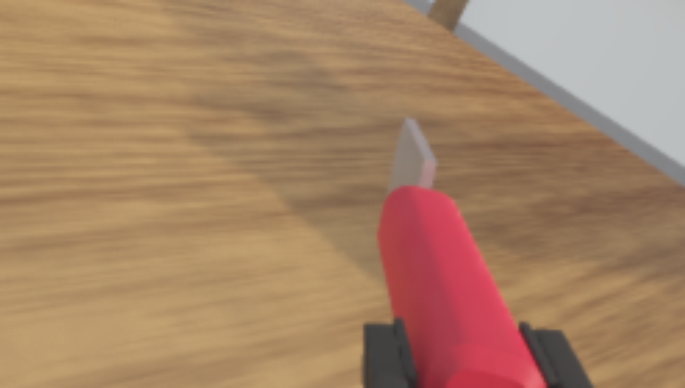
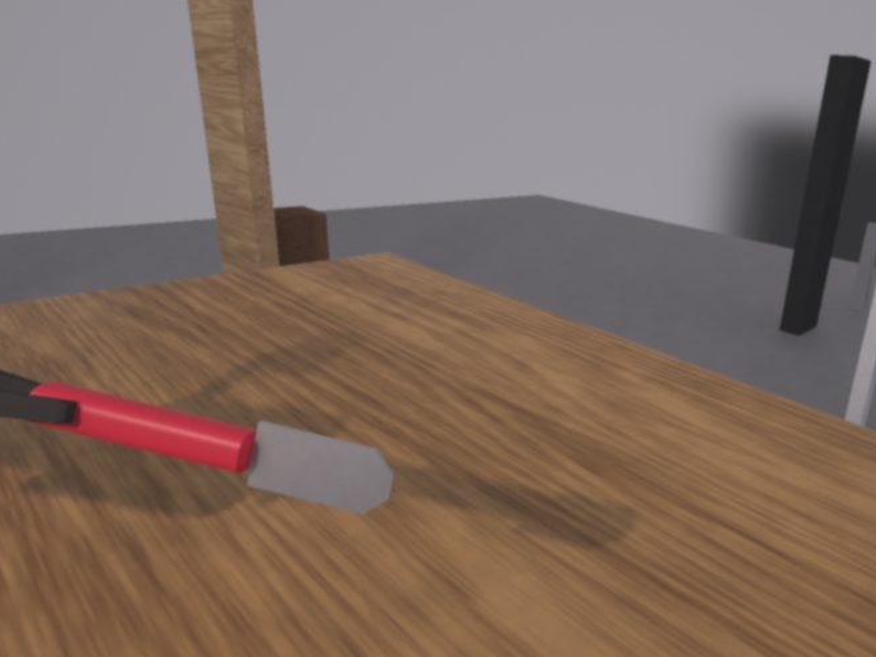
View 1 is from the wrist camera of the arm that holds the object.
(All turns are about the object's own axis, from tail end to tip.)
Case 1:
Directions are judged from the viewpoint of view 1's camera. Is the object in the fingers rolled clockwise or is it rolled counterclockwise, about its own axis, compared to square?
Clockwise
